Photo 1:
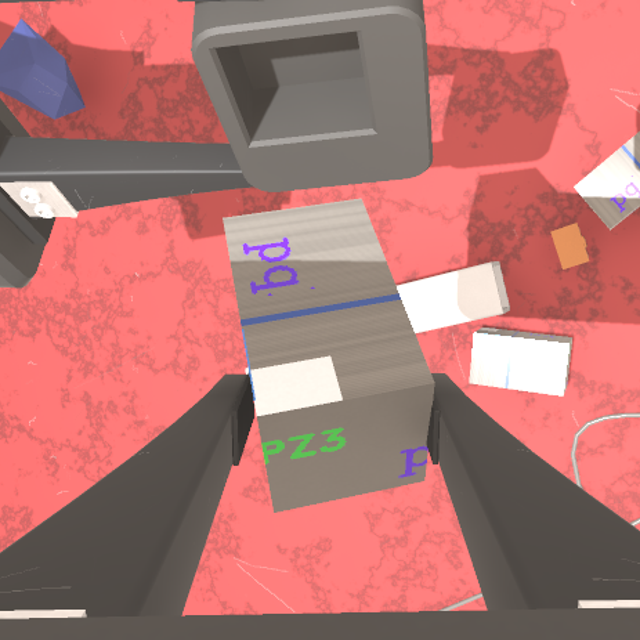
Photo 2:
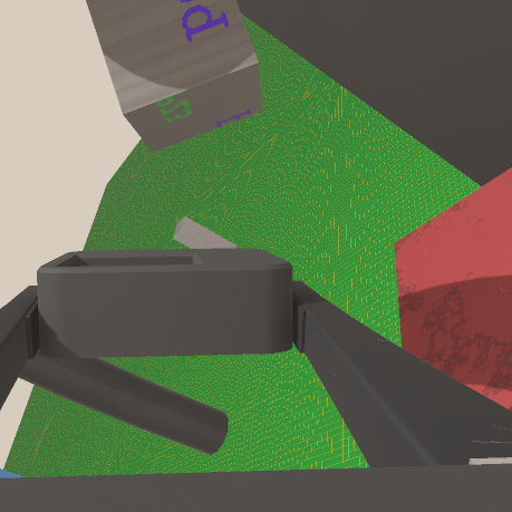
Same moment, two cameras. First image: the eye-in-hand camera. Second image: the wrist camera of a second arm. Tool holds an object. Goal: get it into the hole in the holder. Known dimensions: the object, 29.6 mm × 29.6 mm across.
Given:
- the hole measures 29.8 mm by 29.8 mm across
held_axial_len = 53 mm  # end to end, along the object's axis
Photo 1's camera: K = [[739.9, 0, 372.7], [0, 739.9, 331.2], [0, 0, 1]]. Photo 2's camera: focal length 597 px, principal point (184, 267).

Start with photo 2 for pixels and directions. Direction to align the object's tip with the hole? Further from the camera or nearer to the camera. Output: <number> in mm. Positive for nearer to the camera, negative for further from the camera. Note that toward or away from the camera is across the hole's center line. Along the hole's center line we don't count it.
-3.6
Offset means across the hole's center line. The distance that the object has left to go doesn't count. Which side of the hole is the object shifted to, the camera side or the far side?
The camera side, 3.6 mm.
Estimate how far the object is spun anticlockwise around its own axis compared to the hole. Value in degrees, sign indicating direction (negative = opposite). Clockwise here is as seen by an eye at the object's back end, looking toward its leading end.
-9
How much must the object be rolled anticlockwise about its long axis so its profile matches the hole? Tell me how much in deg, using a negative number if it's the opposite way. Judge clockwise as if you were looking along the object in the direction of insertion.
9
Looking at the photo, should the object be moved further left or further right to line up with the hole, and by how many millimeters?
Further left, 16.1 mm
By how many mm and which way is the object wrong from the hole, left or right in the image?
16.1 mm right
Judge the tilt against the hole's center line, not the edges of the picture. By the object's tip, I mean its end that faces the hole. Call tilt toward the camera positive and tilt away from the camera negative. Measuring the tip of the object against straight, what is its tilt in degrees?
+14°
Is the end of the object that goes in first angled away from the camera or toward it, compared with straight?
toward
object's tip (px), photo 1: (298, 261)
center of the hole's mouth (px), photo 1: (299, 94)
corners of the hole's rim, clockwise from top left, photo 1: (214, 51), (356, 34), (372, 131), (251, 144)
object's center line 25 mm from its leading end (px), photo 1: (319, 340)
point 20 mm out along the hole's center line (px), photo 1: (299, 166)
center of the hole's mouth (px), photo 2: (133, 258)
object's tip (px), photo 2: (199, 112)
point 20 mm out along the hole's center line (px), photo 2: (131, 174)
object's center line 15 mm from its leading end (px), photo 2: (179, 53)
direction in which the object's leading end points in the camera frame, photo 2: [0.31, 0.94, -0.12]
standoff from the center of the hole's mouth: 33.6 mm
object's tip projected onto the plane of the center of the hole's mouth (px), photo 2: (201, 258)
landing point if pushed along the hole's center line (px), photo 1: (298, 143)
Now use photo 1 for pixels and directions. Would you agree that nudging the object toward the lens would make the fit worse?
No
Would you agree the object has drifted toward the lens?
No
